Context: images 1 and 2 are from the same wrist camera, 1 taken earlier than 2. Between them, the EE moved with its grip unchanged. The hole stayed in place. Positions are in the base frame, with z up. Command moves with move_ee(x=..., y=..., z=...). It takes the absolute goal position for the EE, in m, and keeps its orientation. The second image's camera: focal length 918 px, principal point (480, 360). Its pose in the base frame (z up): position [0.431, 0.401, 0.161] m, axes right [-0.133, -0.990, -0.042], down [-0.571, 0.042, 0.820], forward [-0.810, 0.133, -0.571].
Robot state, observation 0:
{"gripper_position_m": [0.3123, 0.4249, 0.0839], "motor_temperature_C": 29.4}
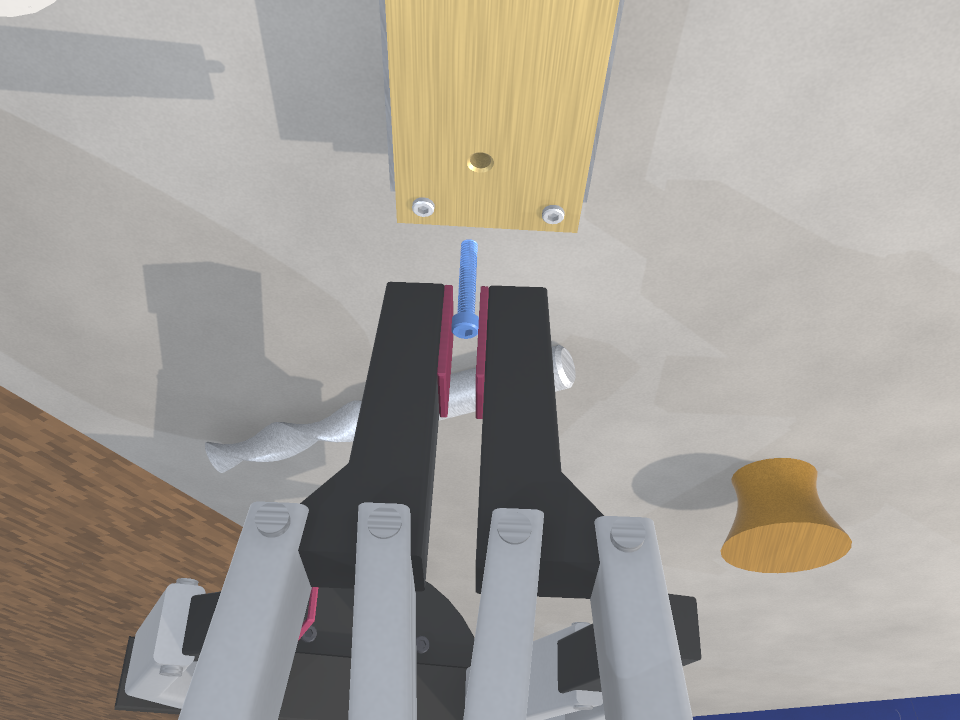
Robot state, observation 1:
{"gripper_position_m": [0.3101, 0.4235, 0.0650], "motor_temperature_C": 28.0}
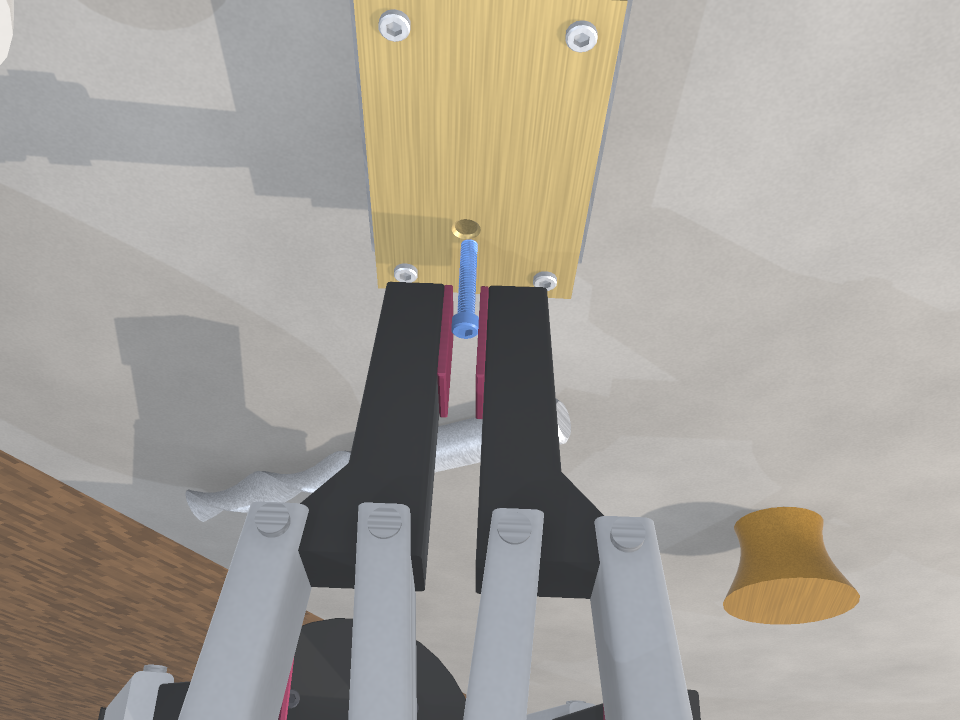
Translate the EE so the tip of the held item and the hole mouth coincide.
move_ee(x=0.3124, y=0.4238, z=0.0635)

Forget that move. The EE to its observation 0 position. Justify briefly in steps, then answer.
Now at [0.3101, 0.4235, 0.0650]
Move by [0.0022, 0.0014, 0.0189]
x: 0.3101 + 0.0022 = 0.3123
y: 0.4235 + 0.0014 = 0.4249
z: 0.0650 + 0.0189 = 0.0839
Final answer: move_ee(x=0.3123, y=0.4249, z=0.0839)

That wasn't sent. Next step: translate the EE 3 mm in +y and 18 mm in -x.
move_ee(x=0.2921, y=0.4265, z=0.0650)

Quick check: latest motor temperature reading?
28.0 C
